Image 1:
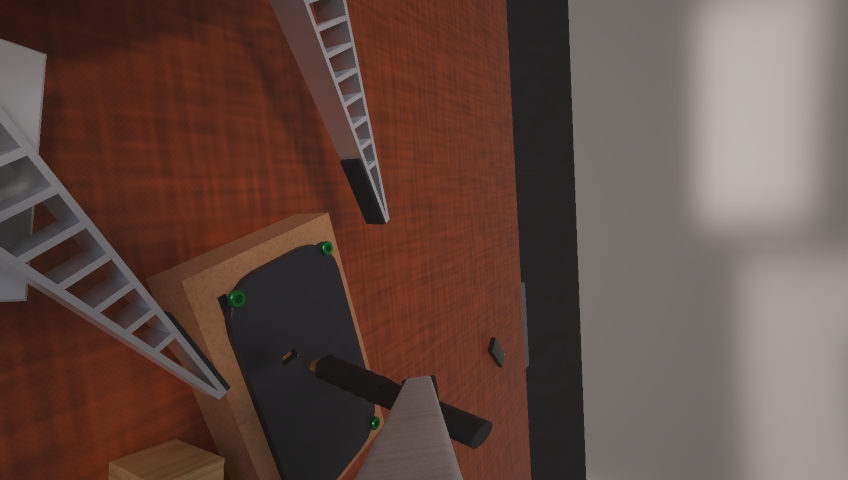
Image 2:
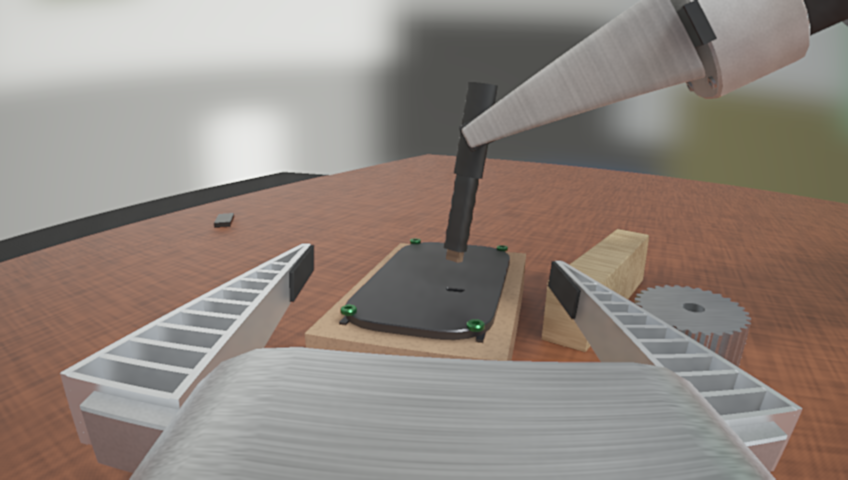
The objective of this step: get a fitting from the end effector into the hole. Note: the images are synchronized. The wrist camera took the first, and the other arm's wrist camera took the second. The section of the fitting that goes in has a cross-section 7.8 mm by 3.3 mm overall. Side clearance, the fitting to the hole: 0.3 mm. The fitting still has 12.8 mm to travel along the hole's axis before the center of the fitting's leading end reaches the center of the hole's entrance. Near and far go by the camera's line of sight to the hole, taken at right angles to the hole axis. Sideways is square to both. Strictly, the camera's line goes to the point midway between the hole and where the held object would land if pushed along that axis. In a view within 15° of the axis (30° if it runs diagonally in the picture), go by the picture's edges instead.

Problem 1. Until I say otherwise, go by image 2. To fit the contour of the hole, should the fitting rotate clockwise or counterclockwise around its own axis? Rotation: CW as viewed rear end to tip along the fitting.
counterclockwise
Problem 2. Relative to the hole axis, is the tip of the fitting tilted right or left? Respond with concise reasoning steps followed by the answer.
Tip at [453, 260]
50 mm back along its center line: [472, 145]
If it were straight, that would be at [455, 144]
The difference has a component of 17.4 px right
At about 2.42 px/mm, that's 17.4 / 2.42 = 7.2 mm
Its rear end leans asin(7.2 / 50) = 8° that way, so its tip points left
=> left
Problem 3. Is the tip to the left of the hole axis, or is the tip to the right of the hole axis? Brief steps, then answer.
Tip at [453, 260], hole at [455, 289]
Gap along the axis ≈ 12.8 mm
Pushed straight in, it lands at [452, 287]
Its miss has a component of 3.0 px left
Scale that way ≈ 2.28 px/mm
Offset = 3.0 / 2.28 = 1.3 mm
=> left
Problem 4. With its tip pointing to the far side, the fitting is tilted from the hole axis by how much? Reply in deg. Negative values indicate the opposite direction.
-4
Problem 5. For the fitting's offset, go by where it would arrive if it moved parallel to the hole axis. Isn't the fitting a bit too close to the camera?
No
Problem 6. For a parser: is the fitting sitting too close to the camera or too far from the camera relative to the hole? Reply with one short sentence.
It is too far from the camera.
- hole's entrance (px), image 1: [290, 356]
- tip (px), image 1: [316, 362]
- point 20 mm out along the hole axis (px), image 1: [325, 363]
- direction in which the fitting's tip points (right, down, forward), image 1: [-0.80, -0.12, 0.58]
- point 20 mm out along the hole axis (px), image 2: [456, 246]
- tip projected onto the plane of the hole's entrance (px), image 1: [294, 358]
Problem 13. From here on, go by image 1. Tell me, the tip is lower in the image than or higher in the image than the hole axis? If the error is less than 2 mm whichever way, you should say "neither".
neither
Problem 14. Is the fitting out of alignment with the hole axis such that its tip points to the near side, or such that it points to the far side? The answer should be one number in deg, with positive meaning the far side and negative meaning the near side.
2
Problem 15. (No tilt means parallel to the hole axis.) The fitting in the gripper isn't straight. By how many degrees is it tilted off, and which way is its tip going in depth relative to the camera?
2°, tip away from the camera
